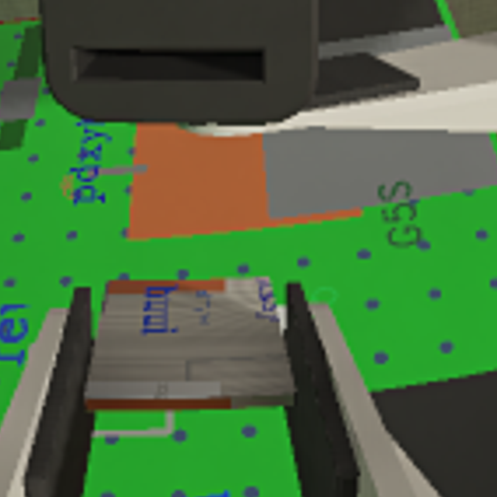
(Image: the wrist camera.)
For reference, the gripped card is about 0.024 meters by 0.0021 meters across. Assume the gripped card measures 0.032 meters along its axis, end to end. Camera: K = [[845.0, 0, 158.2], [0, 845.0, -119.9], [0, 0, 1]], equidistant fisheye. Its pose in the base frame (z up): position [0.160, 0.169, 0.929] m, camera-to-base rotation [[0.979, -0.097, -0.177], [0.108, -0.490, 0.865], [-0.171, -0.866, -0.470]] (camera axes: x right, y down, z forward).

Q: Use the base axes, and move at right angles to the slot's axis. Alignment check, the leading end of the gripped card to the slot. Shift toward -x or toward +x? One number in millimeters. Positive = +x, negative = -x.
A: 0.2
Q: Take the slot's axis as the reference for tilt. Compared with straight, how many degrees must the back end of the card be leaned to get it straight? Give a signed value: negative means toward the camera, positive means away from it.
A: +7.8°
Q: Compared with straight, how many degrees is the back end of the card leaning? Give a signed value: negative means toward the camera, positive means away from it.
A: -7.8°
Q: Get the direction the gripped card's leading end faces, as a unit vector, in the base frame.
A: [-0.16, 0.86, -0.49]
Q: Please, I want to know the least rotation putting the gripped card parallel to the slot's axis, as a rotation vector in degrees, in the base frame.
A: [5, -4, -8]
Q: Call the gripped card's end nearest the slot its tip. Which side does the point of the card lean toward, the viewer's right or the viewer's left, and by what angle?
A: The viewer's left, 6.4°
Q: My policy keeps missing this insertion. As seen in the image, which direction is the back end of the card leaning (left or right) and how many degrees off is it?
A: Right, 6.4 degrees
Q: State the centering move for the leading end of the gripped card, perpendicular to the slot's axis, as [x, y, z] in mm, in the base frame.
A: [0.2, 14.4, 31.0]
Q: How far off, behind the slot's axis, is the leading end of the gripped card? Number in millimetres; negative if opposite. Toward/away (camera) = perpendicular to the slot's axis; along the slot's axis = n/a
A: 31.4
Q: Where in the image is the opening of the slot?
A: (166, 66)
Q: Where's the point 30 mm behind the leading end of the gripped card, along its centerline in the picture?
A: (190, 395)
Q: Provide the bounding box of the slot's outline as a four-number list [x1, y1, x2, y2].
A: [73, 49, 262, 81]
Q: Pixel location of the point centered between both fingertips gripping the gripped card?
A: (189, 346)
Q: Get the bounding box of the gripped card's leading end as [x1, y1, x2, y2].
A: [106, 276, 269, 292]
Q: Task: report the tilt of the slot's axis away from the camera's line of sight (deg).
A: 19.5 degrees
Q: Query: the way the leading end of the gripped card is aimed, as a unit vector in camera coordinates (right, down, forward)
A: [0.02, 0.01, 1.00]
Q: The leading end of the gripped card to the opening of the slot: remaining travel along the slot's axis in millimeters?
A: 1.9 mm
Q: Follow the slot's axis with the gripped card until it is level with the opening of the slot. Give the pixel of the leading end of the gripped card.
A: (189, 278)
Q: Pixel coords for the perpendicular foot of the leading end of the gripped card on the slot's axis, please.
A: (164, 70)
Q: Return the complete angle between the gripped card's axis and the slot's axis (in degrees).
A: 10.0 degrees
